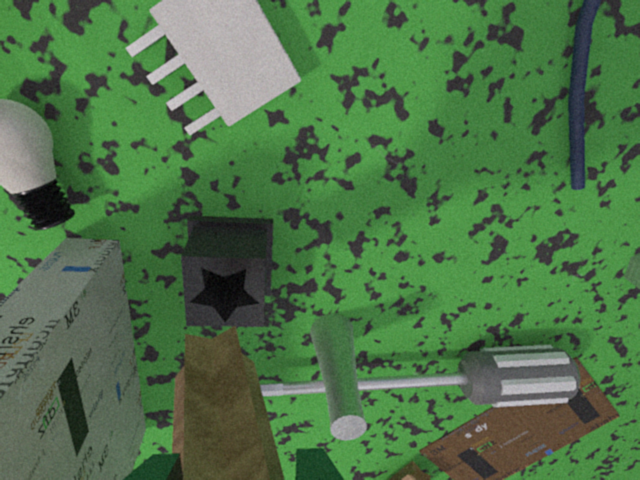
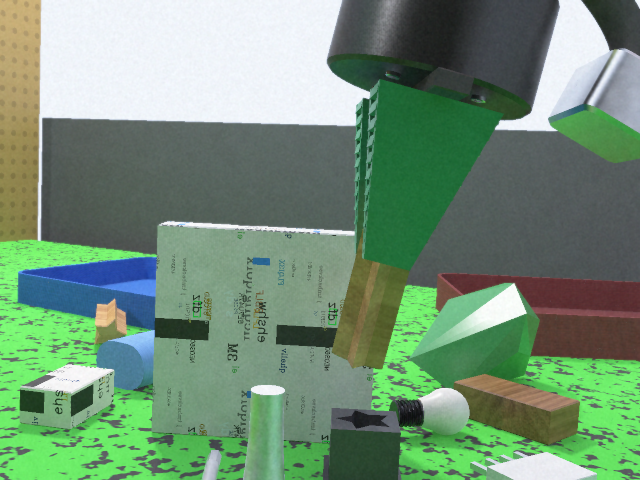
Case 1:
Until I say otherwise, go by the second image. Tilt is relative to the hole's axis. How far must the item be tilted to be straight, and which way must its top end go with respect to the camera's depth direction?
11 degrees, top end away from the camera

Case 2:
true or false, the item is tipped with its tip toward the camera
false

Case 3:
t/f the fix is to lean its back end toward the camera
false

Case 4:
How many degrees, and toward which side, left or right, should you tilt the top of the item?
11 degrees, left

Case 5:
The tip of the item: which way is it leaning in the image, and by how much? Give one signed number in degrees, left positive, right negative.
11°

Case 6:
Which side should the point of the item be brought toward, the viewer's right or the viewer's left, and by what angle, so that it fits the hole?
The viewer's right, 11°

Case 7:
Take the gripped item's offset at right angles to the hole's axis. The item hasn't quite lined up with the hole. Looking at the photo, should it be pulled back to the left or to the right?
It should be pulled back to the right.

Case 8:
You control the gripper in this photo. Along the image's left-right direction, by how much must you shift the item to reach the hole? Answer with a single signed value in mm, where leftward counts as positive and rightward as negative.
-4 mm

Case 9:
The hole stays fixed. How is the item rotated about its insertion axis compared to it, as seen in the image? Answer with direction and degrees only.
counterclockwise 5 degrees

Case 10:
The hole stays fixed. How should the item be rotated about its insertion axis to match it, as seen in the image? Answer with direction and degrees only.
clockwise 5 degrees

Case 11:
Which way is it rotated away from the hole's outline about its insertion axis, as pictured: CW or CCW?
CCW
